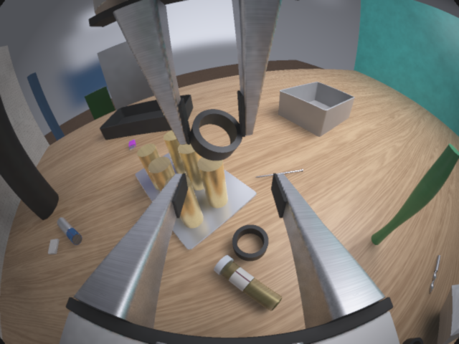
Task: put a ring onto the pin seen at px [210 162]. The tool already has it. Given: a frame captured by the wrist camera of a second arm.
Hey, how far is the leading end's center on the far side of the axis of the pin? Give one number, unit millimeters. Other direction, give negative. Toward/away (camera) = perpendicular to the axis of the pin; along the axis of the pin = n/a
-17.2
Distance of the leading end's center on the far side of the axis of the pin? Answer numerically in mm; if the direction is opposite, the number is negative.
-17.2
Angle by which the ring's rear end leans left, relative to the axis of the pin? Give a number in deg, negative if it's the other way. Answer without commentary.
-19
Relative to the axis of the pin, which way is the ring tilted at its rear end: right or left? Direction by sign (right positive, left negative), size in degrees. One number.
19
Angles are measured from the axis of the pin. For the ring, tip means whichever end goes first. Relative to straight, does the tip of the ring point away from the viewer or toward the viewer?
away
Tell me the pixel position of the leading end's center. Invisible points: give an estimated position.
[213, 139]
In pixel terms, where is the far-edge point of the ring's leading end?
[213, 120]
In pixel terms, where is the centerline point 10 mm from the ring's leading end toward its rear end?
[217, 132]
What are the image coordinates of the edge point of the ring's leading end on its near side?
[213, 160]
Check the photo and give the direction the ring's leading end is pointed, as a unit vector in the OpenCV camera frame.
[-0.35, 0.35, 0.87]
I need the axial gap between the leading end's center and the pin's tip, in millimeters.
37.4
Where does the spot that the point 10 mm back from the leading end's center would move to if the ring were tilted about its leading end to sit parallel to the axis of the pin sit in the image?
[211, 127]
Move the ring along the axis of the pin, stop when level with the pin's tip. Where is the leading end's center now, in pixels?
[218, 173]
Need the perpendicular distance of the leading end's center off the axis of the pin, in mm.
18.3
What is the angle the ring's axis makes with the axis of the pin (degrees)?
33
